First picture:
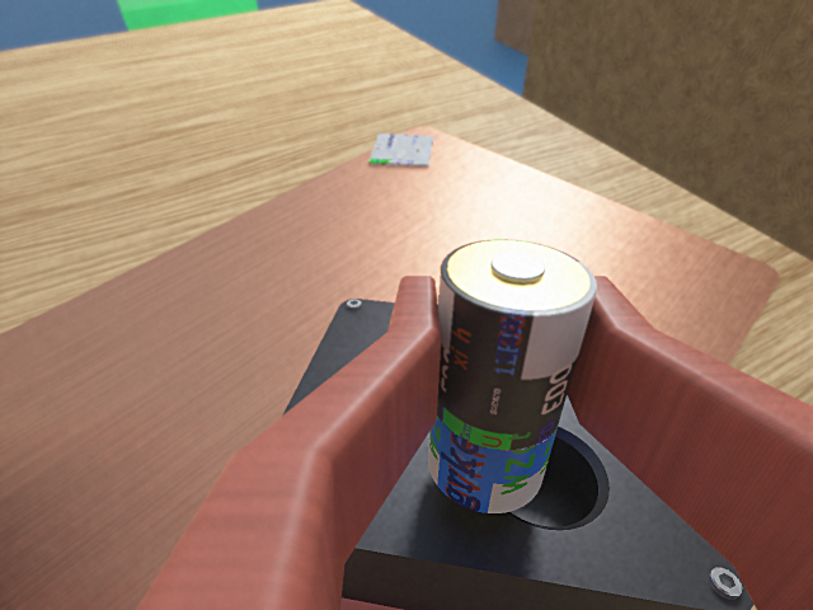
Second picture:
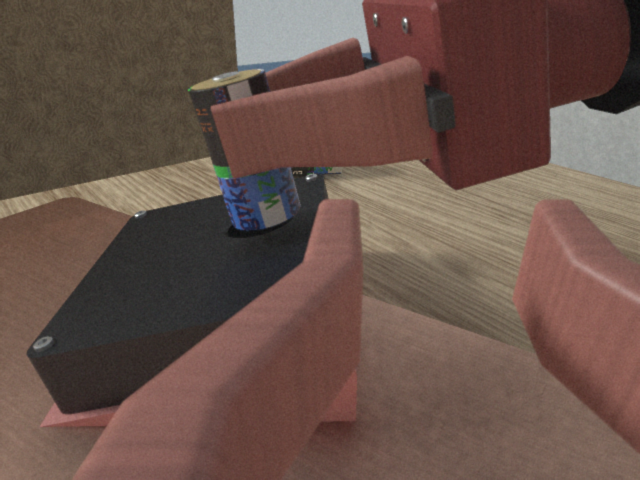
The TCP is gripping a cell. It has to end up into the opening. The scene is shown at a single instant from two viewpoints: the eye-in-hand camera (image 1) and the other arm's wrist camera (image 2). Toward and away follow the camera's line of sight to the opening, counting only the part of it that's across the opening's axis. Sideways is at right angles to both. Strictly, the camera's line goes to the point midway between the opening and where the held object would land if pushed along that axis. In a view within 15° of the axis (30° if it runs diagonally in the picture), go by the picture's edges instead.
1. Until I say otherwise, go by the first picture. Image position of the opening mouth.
[541, 468]
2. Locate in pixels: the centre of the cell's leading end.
[484, 462]
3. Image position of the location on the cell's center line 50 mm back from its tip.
[517, 270]
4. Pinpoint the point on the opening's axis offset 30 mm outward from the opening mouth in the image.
[566, 376]
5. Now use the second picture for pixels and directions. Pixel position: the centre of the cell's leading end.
[266, 214]
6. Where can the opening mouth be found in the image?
[259, 219]
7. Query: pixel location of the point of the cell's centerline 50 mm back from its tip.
[226, 79]
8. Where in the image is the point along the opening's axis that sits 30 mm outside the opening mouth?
[237, 148]
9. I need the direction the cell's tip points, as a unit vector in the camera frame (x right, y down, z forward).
[0.21, 0.88, 0.43]
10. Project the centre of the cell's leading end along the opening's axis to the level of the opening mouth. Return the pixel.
[271, 231]
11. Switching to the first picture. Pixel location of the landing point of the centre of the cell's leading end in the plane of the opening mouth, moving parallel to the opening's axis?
[481, 481]
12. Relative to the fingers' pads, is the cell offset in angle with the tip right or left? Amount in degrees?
Left, 0.9°
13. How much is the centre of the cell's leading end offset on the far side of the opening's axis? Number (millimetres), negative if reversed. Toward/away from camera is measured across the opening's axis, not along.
-9.0
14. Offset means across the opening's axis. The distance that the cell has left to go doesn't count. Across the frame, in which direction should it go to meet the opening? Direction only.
right
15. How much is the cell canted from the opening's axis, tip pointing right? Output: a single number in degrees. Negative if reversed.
0.0
